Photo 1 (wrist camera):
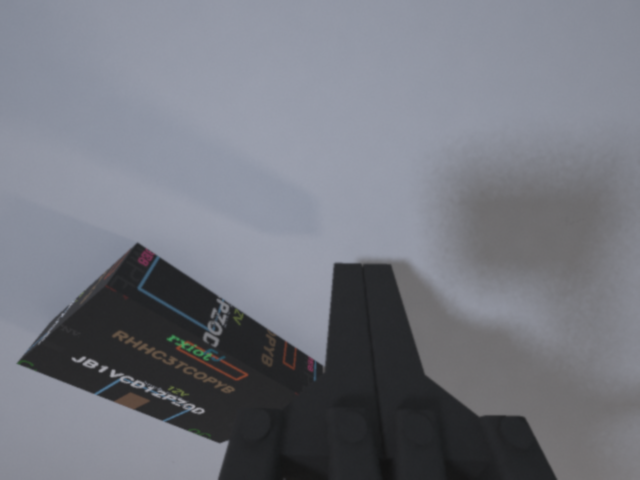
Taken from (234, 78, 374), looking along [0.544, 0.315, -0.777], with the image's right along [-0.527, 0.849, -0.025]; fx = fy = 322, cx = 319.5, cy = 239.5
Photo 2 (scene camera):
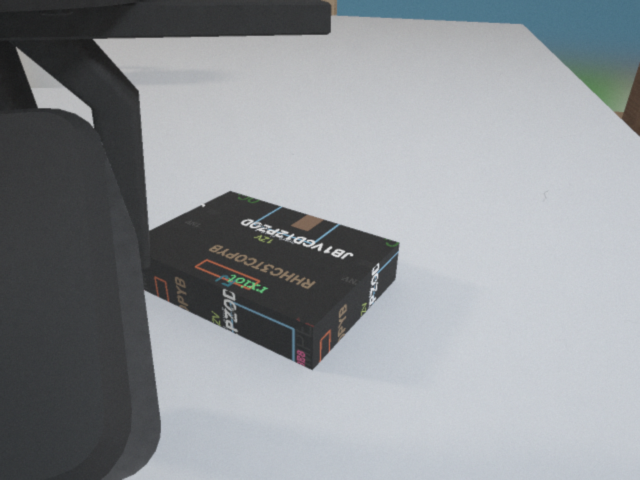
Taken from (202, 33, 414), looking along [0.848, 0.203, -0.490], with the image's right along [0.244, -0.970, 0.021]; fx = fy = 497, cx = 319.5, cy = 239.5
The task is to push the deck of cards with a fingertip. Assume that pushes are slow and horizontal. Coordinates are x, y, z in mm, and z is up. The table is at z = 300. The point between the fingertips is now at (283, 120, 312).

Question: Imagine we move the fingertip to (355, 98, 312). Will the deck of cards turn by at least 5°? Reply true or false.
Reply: false
